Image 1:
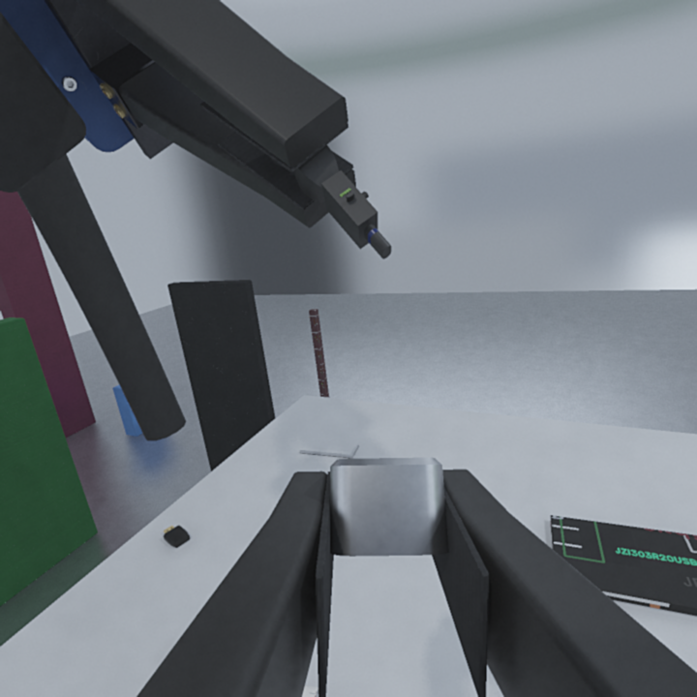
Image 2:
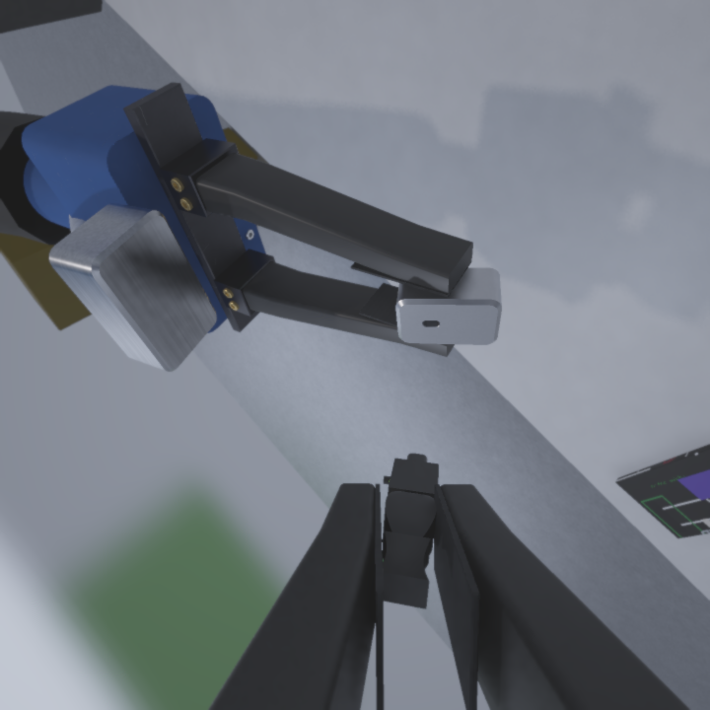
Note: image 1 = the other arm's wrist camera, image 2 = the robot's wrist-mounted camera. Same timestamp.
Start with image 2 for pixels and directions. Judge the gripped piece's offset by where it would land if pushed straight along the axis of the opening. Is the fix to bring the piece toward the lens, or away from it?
Toward the lens, 3.2 mm.
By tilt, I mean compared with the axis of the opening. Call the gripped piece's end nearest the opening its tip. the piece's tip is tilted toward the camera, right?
no
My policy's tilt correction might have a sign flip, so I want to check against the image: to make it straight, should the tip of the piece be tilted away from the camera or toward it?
The tip should be tilted toward the camera.
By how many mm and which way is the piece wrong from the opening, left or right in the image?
1.2 mm left
